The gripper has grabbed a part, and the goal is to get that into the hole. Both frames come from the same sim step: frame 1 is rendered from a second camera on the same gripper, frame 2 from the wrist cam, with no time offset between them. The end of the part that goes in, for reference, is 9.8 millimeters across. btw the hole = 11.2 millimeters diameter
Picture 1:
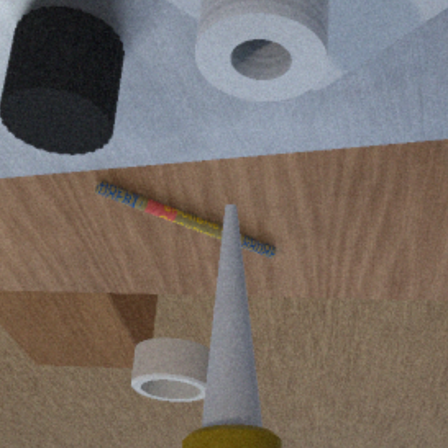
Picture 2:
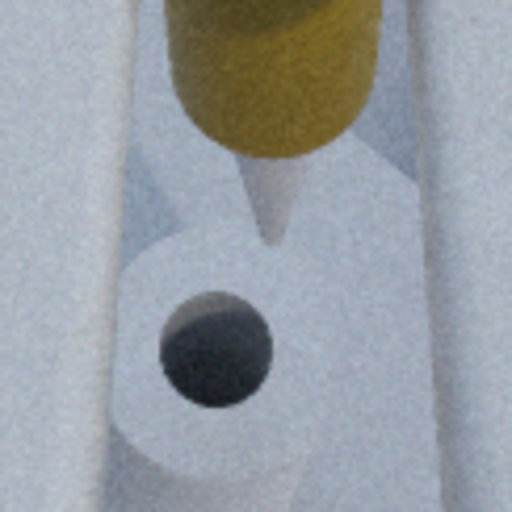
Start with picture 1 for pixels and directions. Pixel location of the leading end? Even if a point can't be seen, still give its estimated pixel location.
(231, 206)
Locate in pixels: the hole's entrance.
(261, 60)
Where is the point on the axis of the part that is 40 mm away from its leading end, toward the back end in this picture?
(232, 431)
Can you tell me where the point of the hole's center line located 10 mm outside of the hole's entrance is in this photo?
(257, 105)
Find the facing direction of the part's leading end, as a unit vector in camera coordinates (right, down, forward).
[-0.01, -0.93, 0.36]
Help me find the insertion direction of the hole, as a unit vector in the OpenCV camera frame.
[0.06, -0.93, 0.36]
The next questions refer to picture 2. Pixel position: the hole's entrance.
(216, 349)
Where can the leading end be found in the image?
(272, 237)
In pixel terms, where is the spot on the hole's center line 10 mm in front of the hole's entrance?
(222, 319)
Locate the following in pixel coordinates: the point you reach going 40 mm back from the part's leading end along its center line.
(272, 66)
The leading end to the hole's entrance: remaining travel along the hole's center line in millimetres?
30.0 mm
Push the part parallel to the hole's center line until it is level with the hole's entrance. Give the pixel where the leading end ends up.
(249, 333)
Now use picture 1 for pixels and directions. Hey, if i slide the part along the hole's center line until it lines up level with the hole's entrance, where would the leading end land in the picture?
(243, 64)
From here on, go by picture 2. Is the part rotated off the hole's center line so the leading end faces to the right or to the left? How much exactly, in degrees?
Right, 4.4°
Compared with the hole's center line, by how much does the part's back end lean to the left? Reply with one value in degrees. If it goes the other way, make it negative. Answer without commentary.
4.4
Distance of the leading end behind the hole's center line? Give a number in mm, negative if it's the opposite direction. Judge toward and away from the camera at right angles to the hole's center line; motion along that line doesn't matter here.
2.3
